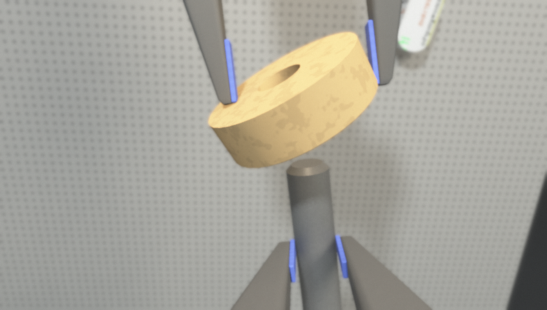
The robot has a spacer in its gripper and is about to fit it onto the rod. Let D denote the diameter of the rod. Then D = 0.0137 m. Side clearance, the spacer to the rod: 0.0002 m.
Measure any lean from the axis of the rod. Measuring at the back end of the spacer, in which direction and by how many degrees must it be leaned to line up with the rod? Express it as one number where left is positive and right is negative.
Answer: -22°

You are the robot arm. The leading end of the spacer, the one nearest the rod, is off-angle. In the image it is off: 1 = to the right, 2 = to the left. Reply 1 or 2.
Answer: 1

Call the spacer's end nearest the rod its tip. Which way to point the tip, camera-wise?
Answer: Toward the camera.
